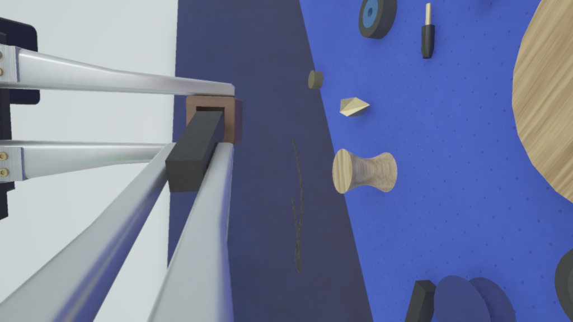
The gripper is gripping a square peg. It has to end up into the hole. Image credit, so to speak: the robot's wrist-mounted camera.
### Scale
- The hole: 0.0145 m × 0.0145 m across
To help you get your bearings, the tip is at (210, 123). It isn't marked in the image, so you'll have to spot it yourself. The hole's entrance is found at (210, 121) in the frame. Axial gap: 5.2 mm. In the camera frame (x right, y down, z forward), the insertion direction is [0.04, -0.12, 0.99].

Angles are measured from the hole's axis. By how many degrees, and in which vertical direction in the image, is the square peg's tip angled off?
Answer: 19° up
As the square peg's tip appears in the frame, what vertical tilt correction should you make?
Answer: Tip tilted down
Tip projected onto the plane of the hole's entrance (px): (213, 123)
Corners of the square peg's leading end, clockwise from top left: (196, 111), (222, 111), (224, 135), (198, 135)
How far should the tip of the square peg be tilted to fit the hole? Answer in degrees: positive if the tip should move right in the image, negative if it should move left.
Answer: +3°
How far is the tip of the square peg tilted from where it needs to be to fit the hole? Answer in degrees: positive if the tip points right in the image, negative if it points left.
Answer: -3°
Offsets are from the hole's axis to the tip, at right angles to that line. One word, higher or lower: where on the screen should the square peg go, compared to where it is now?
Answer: higher
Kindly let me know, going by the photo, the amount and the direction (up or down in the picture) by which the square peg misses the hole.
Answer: Down, 1.2 mm
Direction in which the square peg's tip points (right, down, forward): [-0.02, -0.44, 0.90]
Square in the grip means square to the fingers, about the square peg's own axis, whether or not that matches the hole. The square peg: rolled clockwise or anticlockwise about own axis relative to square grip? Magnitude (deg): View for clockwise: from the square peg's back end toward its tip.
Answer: 0 degrees
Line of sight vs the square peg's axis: 23 degrees
